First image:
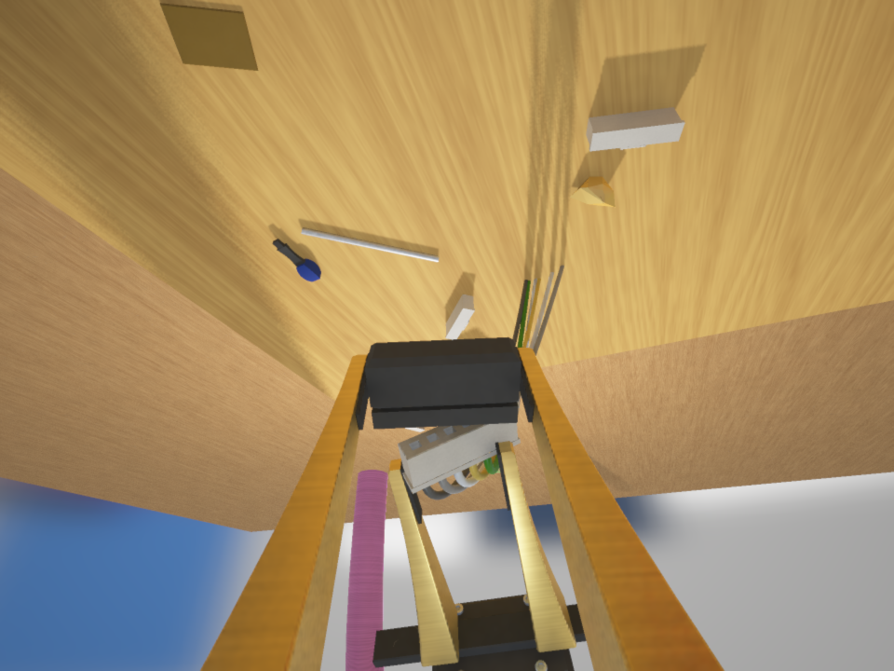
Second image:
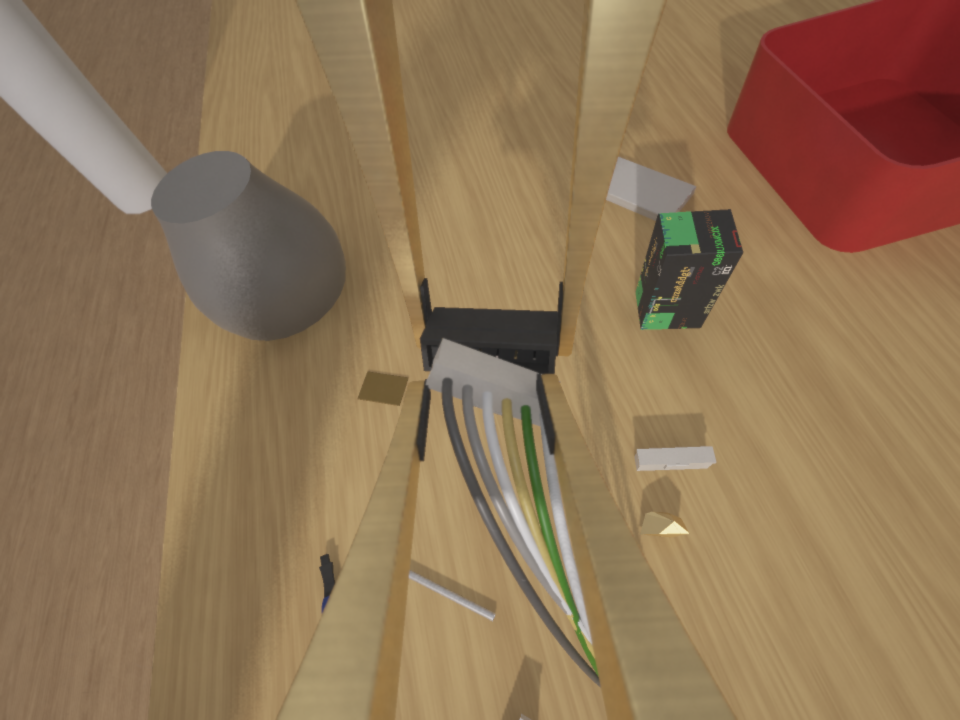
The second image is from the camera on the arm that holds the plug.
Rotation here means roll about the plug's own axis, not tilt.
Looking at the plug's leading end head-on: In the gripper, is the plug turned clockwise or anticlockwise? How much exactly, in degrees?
anticlockwise, 25°

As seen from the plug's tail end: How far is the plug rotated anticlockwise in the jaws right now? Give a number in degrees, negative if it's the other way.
-25
